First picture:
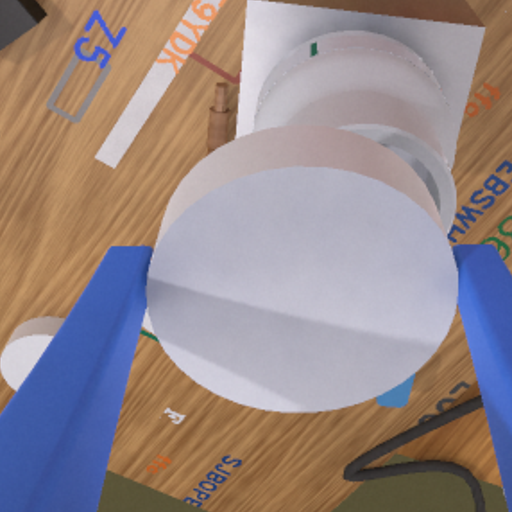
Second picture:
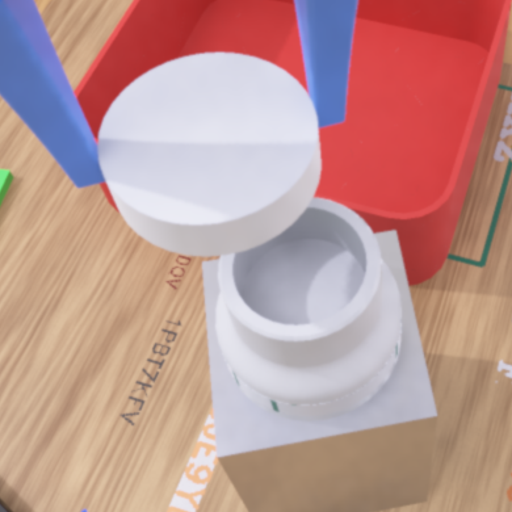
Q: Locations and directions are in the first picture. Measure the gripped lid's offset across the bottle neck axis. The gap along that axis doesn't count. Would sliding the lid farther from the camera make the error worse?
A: No

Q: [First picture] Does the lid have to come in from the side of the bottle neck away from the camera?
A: No

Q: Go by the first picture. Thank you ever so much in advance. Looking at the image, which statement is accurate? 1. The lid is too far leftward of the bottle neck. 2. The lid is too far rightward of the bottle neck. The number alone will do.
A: 1

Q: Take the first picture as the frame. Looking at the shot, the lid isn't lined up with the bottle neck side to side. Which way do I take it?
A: Right

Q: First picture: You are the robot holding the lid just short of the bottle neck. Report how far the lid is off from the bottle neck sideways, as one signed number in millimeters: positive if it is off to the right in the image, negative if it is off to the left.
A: -11 mm
